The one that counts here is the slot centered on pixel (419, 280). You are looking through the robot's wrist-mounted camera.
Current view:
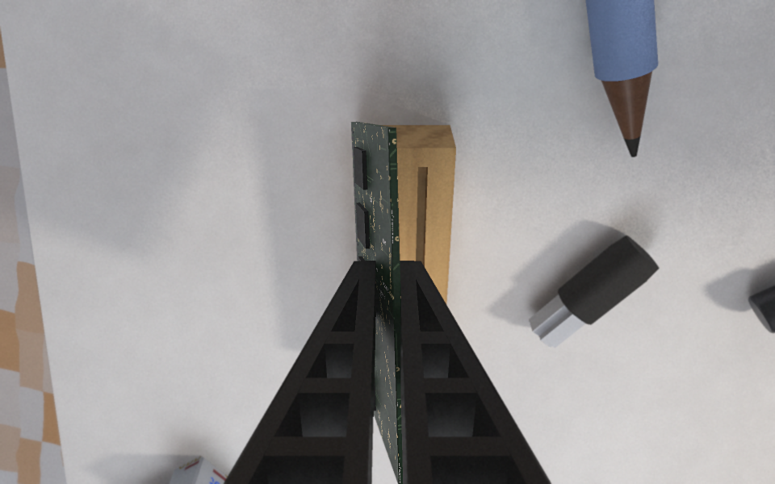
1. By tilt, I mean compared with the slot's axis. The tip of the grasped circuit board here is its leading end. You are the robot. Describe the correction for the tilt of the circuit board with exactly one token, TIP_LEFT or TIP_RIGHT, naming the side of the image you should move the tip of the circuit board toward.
TIP_RIGHT
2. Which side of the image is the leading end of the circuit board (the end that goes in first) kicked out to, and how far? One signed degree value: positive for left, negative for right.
12°
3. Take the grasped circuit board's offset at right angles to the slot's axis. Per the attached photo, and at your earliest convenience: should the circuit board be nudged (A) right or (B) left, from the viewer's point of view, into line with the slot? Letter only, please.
A
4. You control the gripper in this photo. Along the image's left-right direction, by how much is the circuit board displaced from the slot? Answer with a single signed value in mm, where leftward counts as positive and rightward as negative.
+17 mm
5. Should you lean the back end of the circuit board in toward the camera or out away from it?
away
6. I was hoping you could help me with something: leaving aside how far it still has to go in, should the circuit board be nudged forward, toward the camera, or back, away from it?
back
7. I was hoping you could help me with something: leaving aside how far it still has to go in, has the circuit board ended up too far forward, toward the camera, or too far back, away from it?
forward
